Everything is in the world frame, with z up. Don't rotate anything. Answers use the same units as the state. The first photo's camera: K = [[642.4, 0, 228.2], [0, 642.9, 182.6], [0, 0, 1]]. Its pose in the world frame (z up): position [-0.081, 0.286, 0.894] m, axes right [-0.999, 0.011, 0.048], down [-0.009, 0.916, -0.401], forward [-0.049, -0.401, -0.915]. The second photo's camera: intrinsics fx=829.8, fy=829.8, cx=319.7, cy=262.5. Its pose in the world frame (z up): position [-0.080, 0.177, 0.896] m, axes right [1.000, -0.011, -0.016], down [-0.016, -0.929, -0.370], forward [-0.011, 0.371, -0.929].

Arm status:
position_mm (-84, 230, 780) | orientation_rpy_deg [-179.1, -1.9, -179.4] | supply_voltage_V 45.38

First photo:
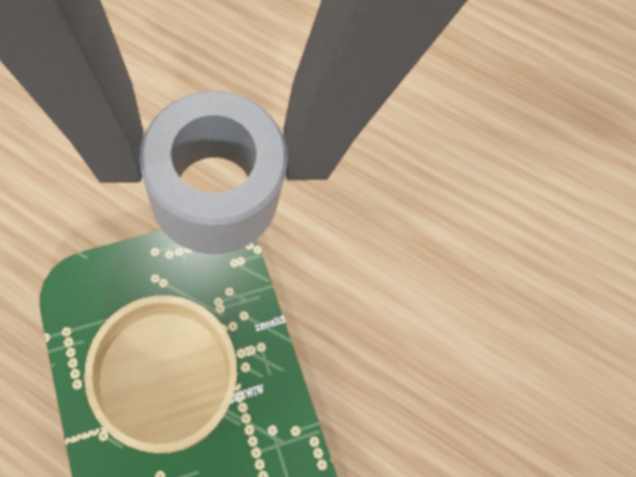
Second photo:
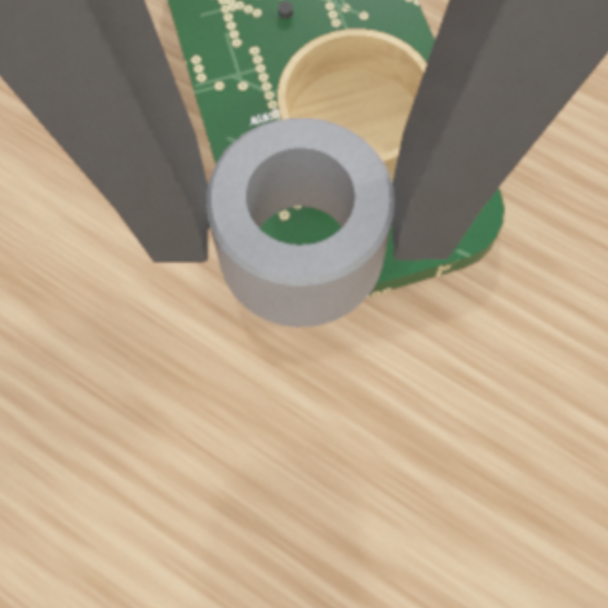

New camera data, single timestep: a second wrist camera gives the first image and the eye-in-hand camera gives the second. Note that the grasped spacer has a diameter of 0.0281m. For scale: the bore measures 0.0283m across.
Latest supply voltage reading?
45.38 V

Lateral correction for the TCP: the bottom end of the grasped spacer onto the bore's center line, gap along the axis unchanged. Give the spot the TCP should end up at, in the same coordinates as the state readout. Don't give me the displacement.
(-73, 266, 780)
